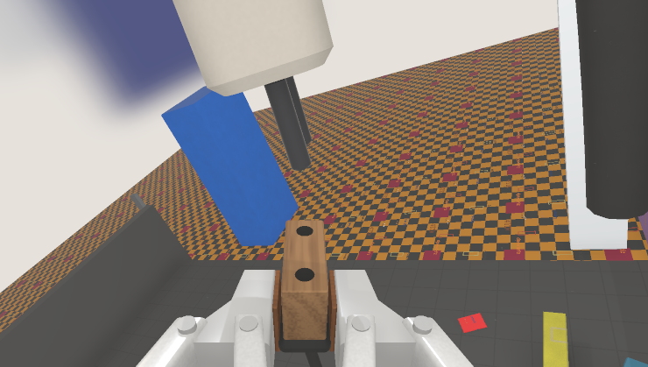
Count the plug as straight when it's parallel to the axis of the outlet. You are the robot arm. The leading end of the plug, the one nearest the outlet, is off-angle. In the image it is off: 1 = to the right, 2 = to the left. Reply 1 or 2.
1

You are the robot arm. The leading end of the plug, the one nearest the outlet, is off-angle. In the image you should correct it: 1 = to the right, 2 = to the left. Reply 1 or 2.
2

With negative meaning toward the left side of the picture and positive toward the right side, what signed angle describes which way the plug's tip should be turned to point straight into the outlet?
-17°

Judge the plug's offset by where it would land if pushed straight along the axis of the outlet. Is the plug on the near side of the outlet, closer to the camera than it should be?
Yes

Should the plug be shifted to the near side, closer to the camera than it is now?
No

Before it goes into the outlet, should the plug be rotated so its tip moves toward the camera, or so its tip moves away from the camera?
It should be rotated so its tip moves away from the camera.
